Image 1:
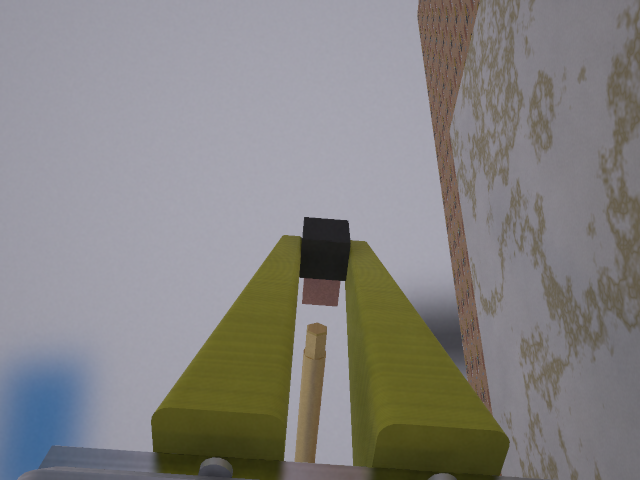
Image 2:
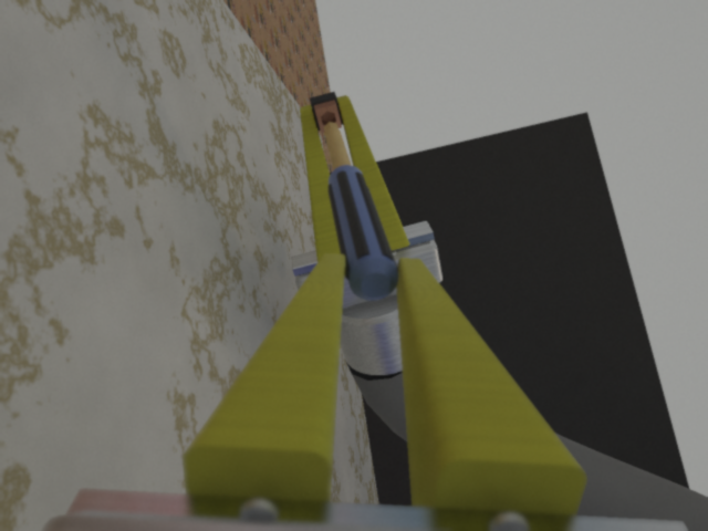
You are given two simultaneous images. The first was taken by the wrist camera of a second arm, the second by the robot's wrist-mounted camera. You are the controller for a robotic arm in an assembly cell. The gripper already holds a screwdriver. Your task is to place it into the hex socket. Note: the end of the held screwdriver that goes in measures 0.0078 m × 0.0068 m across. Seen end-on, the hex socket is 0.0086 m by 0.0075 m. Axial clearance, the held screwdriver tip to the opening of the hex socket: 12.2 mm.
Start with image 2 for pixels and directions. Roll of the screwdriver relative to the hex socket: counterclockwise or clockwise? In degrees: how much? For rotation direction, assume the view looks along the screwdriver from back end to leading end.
2 degrees counterclockwise
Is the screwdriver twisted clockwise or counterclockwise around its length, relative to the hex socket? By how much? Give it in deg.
2 degrees counterclockwise
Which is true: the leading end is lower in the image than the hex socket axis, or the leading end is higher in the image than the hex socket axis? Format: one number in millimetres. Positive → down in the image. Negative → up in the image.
+1.9
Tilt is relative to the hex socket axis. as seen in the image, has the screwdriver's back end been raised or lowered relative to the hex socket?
it's been lowered.
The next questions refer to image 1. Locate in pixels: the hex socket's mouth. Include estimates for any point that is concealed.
(319, 294)
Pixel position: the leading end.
(317, 328)
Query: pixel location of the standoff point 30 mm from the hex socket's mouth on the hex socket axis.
(312, 365)
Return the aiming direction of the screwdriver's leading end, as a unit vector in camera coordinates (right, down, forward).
[0.08, -0.91, -0.41]
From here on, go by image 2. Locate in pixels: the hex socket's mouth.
(328, 119)
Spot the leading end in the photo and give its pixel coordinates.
(331, 128)
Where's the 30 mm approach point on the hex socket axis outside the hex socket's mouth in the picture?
(333, 134)
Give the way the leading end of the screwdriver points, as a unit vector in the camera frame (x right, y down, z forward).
[-0.11, -0.49, 0.86]
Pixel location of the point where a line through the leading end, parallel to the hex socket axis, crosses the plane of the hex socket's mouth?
(329, 122)
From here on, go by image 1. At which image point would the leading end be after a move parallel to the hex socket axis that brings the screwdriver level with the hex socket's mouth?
(320, 297)
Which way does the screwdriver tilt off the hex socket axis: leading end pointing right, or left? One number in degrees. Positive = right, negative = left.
0
